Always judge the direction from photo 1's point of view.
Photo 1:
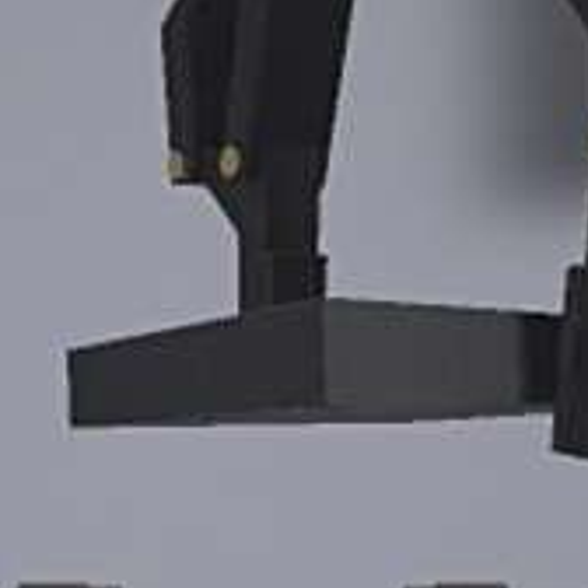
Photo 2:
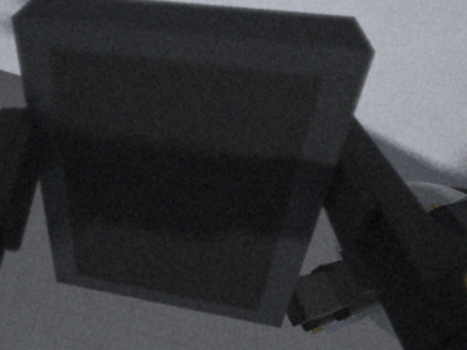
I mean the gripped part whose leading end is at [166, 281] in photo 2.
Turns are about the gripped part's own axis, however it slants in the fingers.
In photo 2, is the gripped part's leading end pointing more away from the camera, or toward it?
away

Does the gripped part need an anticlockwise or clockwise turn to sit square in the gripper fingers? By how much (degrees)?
11° clockwise
